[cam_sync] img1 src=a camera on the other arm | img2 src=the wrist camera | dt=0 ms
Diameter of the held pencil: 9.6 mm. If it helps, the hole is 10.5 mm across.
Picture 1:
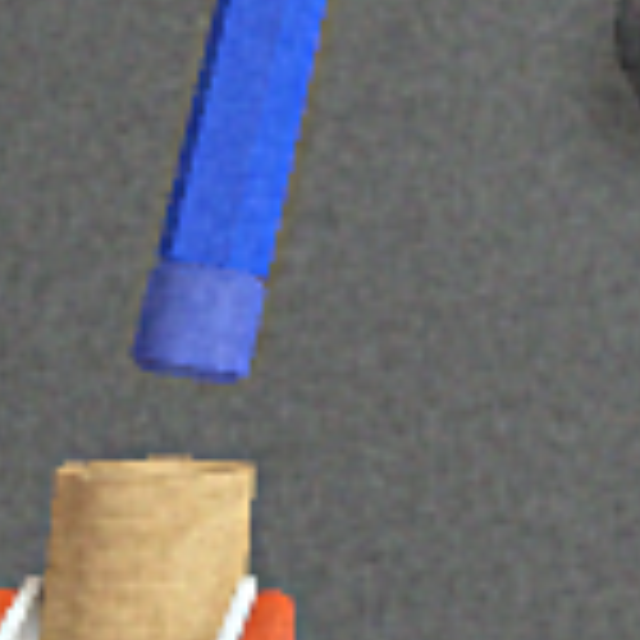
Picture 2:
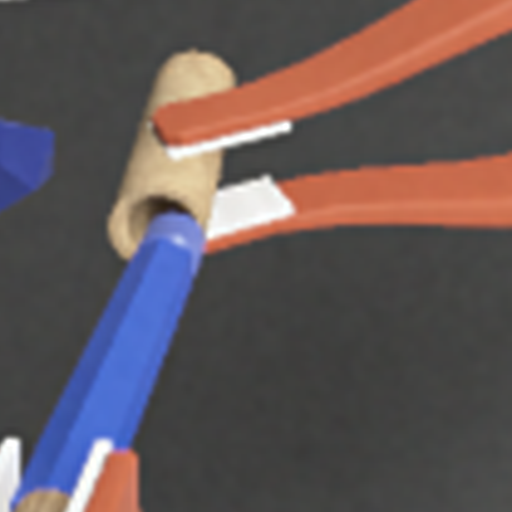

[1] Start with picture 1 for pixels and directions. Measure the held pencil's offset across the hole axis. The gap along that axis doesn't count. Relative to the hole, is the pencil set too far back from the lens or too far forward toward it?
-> Too far forward toward the lens, 4.6 mm.
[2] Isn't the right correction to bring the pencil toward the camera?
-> No
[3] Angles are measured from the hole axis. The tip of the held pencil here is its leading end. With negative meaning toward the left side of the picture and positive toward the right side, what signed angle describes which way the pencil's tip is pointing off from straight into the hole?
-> -9°
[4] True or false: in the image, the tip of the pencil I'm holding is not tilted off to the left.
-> False
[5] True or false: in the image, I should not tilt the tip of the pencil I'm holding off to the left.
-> True
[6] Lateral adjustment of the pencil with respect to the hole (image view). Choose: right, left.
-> Left
